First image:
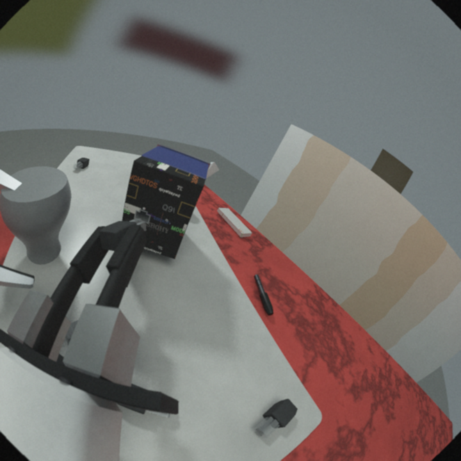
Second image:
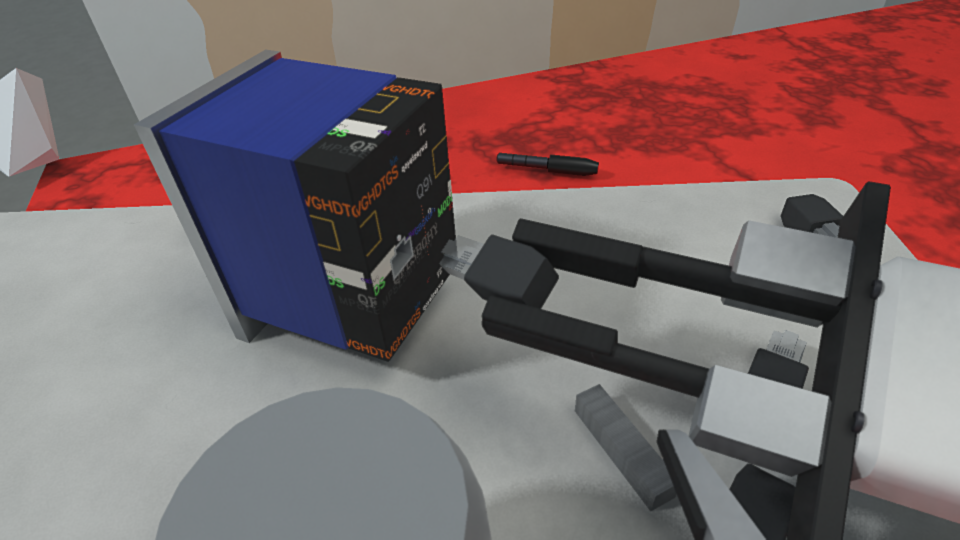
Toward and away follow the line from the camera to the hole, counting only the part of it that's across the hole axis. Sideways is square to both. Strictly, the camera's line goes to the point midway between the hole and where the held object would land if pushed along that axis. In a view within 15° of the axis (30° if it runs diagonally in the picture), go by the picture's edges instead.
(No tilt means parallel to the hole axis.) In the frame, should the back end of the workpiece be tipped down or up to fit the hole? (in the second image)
up

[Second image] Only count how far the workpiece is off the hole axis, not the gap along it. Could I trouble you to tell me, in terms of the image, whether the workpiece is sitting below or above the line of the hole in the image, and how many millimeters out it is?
Above, 5 mm

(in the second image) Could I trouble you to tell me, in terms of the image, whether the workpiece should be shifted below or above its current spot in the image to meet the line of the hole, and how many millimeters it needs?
Below, 5 mm

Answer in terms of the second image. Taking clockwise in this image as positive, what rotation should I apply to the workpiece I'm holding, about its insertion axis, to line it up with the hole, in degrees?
+24°

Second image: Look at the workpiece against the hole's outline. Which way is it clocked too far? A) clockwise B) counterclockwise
B

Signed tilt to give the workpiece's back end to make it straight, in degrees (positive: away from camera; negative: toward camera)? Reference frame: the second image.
+20°

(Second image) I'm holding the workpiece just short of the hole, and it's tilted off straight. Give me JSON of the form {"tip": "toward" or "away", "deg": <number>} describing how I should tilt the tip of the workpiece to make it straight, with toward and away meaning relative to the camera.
{"tip": "toward", "deg": 20}
